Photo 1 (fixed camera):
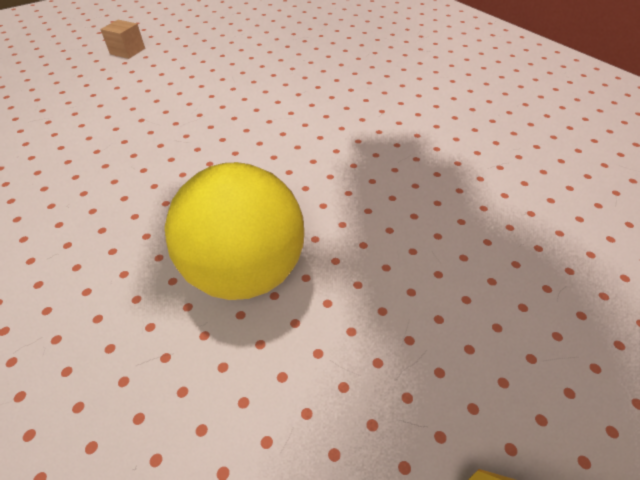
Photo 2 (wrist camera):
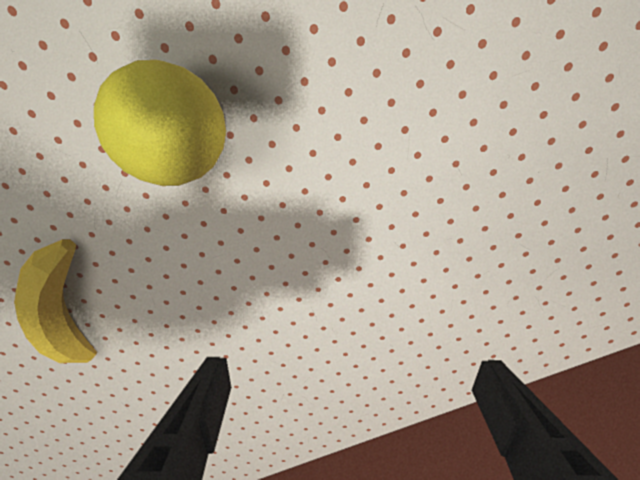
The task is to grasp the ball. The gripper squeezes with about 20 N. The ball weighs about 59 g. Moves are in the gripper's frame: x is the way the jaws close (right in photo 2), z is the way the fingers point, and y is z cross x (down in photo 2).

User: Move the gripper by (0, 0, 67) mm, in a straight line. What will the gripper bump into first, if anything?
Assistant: Nothing
